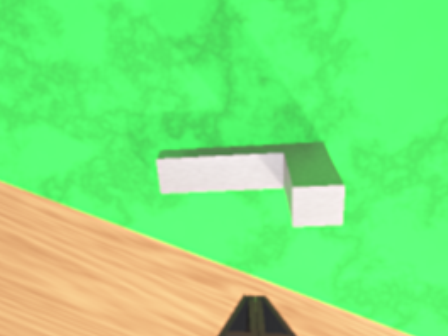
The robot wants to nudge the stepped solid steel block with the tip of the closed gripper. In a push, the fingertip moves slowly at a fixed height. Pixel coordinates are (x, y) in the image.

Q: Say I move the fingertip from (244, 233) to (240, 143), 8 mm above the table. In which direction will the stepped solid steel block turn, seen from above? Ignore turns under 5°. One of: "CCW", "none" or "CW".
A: CW
